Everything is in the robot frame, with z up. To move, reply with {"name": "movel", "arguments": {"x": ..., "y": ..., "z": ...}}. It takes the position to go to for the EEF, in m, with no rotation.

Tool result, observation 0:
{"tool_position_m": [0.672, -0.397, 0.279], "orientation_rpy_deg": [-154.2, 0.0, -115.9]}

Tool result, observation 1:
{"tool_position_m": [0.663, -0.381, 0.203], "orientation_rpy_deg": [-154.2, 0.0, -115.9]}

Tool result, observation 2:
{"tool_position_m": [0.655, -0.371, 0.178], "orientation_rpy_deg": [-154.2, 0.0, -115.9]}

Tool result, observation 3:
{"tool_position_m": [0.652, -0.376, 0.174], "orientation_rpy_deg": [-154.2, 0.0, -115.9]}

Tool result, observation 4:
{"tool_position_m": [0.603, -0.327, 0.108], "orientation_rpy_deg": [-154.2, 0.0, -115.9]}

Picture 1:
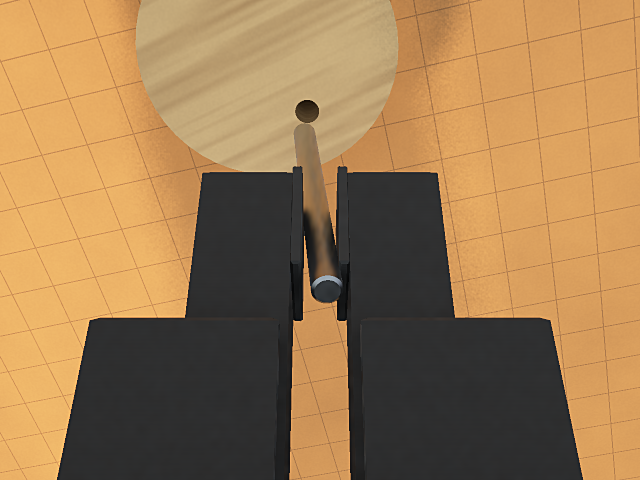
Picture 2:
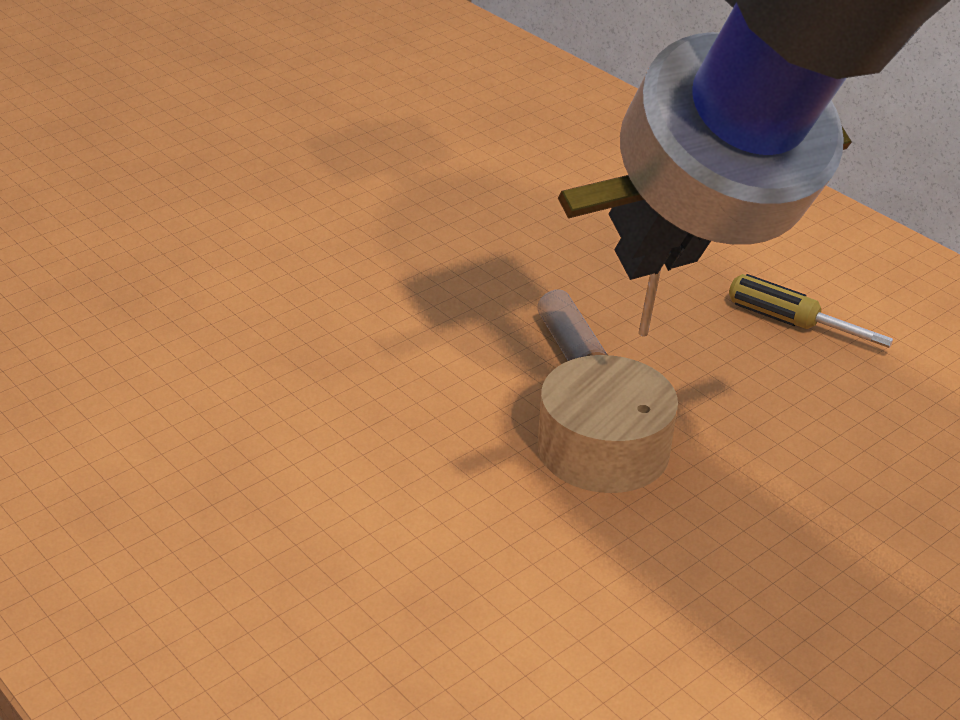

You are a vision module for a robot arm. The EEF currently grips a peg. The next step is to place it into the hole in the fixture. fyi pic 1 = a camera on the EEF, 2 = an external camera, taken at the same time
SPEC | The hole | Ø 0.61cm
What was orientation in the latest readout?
[-154.2, 0.0, -115.9]
